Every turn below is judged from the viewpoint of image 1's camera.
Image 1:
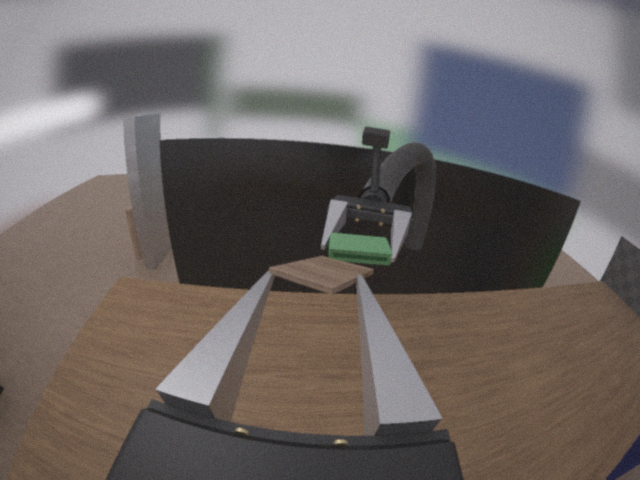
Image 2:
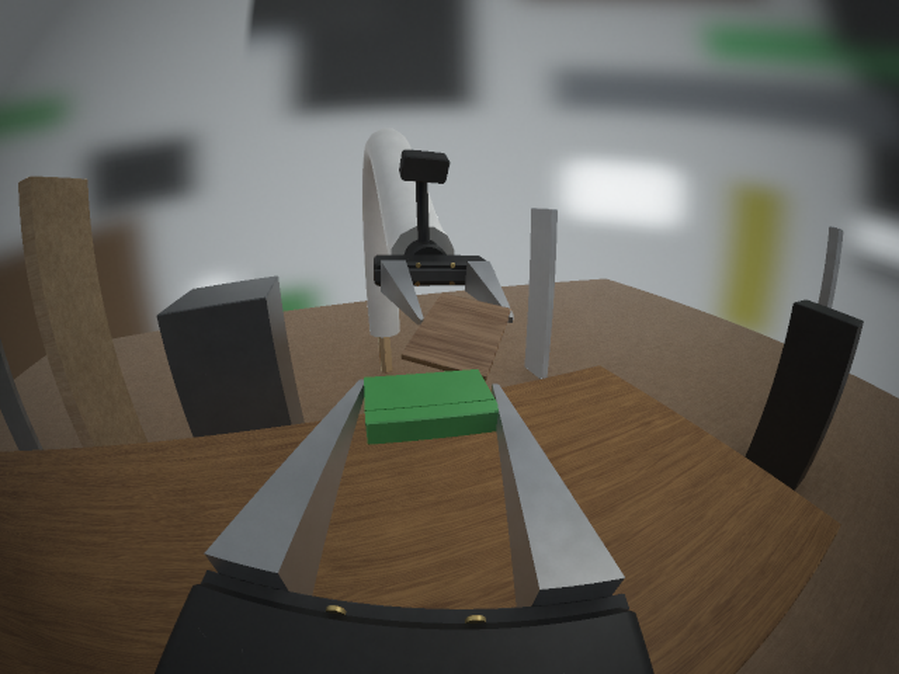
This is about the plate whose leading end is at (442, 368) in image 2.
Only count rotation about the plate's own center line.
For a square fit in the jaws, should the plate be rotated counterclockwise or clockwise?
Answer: Counterclockwise
